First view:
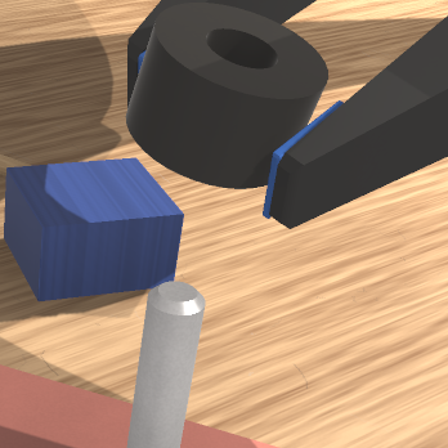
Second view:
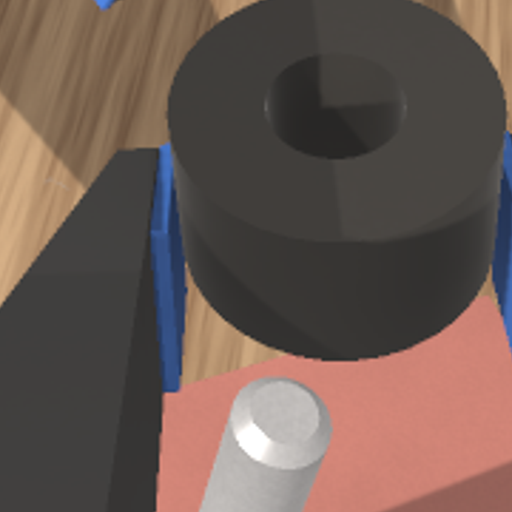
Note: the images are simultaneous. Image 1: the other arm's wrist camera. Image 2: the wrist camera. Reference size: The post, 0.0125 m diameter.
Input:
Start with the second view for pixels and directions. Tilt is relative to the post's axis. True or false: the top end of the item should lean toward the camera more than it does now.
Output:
False
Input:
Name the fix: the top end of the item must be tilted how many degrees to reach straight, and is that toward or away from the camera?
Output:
5 degrees away from the camera
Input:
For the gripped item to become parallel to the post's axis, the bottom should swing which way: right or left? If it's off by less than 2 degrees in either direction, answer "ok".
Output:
Left
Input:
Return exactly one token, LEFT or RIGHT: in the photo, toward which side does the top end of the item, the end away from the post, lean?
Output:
LEFT
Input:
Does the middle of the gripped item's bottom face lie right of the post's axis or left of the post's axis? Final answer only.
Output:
Left
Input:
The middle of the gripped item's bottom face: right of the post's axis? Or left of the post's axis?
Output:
Left
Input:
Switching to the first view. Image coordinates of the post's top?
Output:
[177, 291]
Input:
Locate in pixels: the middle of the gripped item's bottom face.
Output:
[207, 138]
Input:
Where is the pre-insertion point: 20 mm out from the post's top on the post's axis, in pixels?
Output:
[191, 207]
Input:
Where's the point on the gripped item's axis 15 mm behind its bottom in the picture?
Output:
[233, 69]
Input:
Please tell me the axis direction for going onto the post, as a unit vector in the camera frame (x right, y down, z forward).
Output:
[-0.06, 0.81, 0.58]
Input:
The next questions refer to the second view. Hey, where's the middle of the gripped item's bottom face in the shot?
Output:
[337, 226]
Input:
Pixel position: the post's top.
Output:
[284, 412]
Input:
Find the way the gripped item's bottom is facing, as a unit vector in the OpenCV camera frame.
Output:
[0.07, 0.74, 0.67]
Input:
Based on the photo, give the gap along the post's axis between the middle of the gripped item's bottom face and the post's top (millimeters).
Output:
35.6 mm
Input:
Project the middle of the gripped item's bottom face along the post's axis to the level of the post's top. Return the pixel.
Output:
[273, 410]
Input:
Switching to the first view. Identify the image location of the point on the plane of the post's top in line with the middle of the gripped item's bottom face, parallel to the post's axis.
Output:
[182, 294]
